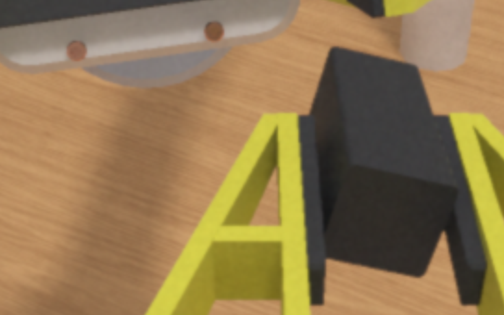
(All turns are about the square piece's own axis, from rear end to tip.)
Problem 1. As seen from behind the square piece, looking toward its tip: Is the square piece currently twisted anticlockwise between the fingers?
no
